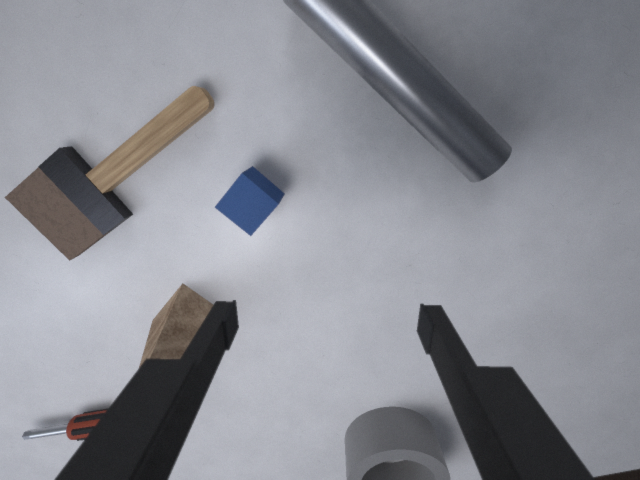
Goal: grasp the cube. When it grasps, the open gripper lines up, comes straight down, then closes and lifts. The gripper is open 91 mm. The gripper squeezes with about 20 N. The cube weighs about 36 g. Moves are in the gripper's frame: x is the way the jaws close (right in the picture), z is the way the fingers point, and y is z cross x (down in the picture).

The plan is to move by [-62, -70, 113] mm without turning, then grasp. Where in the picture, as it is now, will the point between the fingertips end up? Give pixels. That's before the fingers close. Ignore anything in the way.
[248, 149]

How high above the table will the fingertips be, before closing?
11 mm

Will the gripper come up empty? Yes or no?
Yes

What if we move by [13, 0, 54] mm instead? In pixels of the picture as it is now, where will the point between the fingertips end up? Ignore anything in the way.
[348, 268]

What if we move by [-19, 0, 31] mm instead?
[296, 284]

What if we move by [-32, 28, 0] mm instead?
[267, 358]

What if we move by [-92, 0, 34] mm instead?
[177, 280]

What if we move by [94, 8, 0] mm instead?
[513, 331]

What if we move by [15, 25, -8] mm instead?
[355, 366]

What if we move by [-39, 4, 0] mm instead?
[250, 320]

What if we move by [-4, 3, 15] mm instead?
[320, 303]
